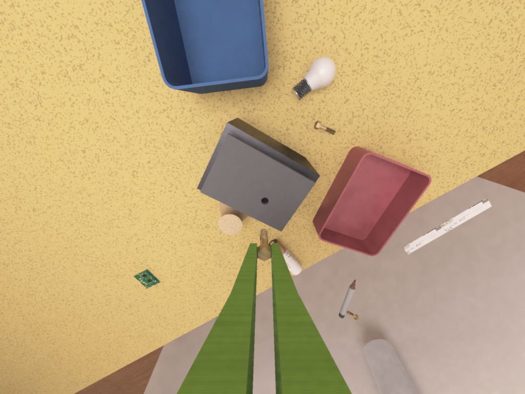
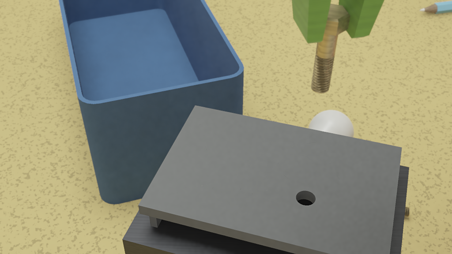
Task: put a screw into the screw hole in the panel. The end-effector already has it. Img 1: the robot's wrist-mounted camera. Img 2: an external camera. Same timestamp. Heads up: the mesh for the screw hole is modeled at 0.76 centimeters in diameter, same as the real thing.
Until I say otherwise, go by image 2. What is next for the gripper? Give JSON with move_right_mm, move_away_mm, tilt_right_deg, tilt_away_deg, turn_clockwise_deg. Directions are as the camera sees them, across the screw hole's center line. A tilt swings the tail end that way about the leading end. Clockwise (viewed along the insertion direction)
{"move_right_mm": 0.4, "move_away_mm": 1.2, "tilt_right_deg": -1, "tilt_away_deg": 0, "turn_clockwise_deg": 0}
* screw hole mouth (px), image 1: [264, 201]
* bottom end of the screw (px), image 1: [263, 231]
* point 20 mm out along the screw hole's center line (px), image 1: [264, 210]
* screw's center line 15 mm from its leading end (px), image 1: [264, 243]
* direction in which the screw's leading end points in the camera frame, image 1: [-0.01, -0.41, 0.91]
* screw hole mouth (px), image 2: [305, 198]
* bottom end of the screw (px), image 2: [319, 88]
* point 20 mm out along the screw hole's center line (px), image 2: [310, 161]
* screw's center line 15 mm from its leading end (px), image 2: [326, 48]
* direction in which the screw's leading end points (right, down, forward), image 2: [-0.01, 0.75, 0.66]
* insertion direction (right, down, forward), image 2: [0.00, 0.75, 0.66]
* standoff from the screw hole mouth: 53.9 mm
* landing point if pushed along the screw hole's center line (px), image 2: [304, 200]
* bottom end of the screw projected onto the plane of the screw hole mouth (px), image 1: [264, 201]
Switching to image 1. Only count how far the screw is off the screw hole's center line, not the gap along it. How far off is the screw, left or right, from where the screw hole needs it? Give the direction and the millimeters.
0.9 mm left
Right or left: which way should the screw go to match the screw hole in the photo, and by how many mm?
Right, 0.9 mm
